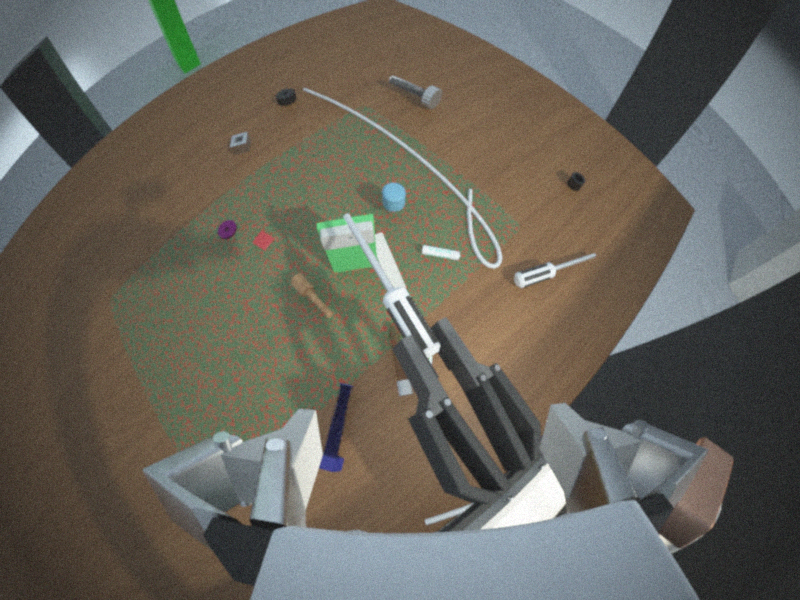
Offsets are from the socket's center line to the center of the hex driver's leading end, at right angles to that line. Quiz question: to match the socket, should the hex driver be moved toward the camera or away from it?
Away from it

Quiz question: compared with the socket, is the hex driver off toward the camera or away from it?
Toward it

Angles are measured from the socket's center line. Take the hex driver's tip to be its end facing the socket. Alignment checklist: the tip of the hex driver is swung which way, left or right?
left
